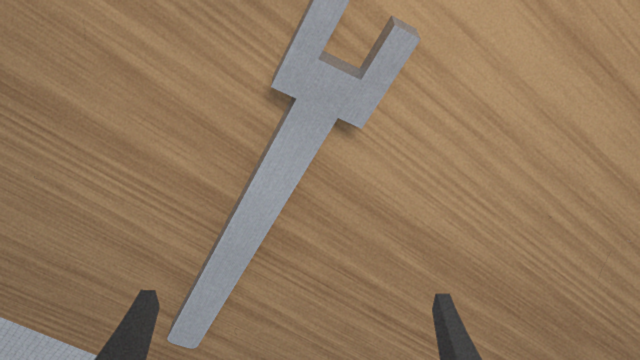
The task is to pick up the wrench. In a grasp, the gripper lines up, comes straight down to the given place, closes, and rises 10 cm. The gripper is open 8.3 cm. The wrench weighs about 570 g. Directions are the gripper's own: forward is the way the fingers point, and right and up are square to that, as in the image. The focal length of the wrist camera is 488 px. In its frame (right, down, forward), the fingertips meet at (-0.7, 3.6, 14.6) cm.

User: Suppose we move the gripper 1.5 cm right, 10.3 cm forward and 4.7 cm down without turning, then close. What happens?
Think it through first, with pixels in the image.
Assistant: Open fingertips: (256, 201) and (414, 203)
Their height above the table: 0.8 cm
Way in: a finger hits the wrench at (250, 210).
Answer: A finger hits the wrench on the way in.
